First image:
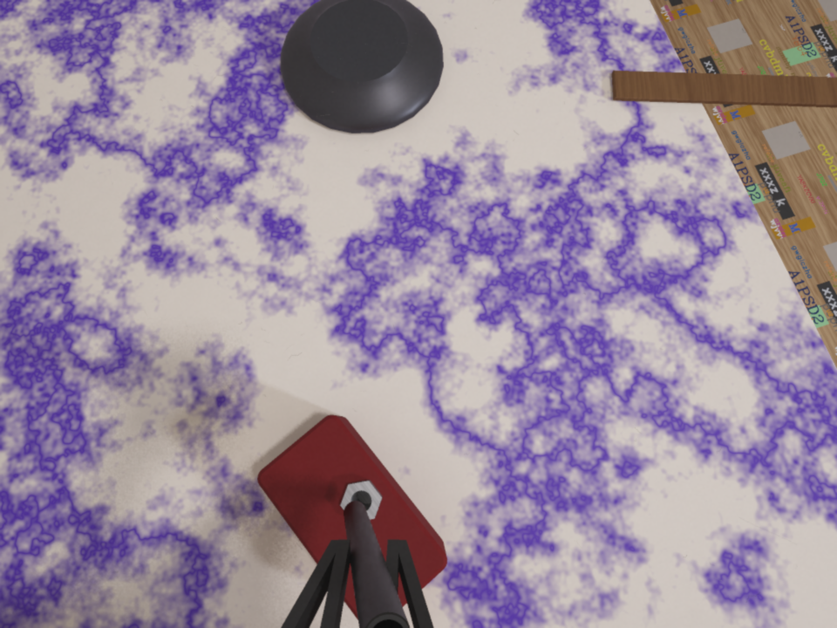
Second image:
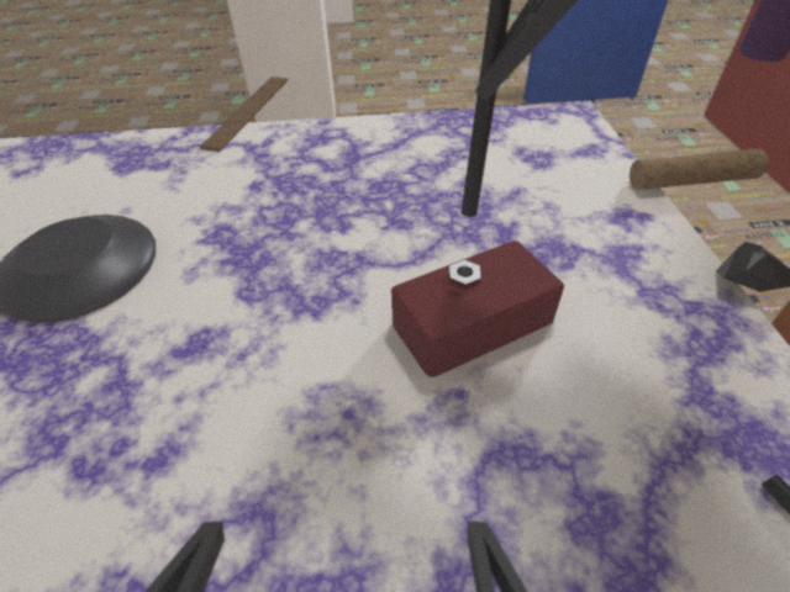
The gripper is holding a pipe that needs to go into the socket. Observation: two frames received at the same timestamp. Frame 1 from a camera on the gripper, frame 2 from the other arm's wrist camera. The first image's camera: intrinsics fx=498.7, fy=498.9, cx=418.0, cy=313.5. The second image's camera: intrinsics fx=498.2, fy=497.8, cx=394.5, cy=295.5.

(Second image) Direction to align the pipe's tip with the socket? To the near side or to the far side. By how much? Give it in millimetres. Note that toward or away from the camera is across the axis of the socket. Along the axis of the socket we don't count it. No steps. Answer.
1.7 mm to the near side
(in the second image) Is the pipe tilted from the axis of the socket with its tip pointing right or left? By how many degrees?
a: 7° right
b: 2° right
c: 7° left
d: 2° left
d
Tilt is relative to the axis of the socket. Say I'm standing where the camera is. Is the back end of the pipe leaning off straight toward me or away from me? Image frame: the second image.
Away
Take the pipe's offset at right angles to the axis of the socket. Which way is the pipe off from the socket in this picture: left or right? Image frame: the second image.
left
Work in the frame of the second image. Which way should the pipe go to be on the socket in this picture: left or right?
right
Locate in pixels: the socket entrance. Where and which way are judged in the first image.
[361, 501]
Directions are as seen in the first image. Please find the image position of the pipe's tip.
[354, 512]
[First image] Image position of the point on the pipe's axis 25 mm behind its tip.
[359, 530]
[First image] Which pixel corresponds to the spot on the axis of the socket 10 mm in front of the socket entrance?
[358, 505]
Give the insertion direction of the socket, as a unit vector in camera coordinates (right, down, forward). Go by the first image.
[0.00, 0.22, 0.97]
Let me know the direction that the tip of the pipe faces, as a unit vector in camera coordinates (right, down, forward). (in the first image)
[-0.17, 0.19, 0.97]
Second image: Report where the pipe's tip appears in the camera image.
[469, 213]
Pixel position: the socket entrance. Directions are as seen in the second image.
[465, 271]
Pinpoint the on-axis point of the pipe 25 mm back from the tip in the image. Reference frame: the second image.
[477, 157]
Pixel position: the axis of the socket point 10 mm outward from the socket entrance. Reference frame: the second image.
[466, 255]
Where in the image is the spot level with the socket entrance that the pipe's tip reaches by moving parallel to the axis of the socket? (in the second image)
[463, 268]
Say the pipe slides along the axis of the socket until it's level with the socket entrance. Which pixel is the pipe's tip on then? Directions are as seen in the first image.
[365, 498]
